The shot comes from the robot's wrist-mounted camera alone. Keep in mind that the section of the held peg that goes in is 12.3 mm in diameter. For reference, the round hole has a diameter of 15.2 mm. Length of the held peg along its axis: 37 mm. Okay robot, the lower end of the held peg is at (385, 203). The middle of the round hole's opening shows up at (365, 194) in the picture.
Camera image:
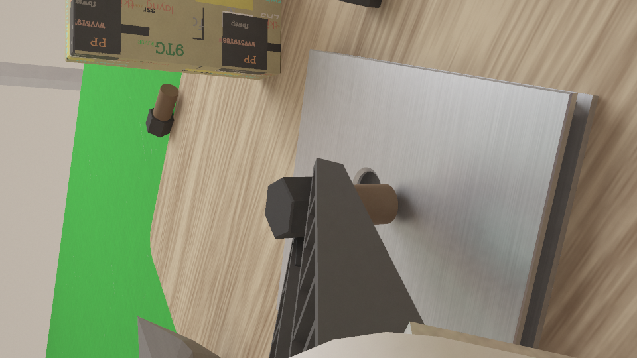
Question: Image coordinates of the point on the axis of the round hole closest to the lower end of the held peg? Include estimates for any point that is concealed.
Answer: (357, 194)
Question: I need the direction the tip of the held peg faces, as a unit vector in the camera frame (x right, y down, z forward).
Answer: [0.86, -0.01, 0.52]
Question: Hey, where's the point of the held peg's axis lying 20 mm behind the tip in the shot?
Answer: (330, 206)
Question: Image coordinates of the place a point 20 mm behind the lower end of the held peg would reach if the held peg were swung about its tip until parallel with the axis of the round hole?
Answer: (329, 205)
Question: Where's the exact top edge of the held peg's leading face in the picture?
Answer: (384, 183)
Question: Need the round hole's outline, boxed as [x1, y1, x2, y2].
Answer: [353, 171, 379, 216]
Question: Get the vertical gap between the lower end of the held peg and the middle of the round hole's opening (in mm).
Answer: 3
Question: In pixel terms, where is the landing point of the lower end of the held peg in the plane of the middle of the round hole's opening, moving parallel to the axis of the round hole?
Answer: (394, 203)
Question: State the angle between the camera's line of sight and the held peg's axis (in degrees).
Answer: 53
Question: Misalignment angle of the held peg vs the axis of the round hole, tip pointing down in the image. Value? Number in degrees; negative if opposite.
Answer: -1
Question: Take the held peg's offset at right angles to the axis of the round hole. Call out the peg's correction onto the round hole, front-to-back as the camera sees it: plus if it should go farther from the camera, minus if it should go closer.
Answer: +15 mm
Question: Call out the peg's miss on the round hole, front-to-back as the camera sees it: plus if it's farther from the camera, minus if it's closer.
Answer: -15 mm
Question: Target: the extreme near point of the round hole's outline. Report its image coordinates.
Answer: (379, 193)
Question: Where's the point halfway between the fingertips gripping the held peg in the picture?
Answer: (318, 195)
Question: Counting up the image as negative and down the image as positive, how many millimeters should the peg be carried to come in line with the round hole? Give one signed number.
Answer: -3 mm
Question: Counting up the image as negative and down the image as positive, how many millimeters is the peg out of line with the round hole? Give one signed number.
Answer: +3 mm
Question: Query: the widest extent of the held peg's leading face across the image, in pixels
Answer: 40
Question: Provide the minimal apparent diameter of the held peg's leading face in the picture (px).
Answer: 24
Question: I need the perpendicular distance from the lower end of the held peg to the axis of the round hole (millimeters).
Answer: 16
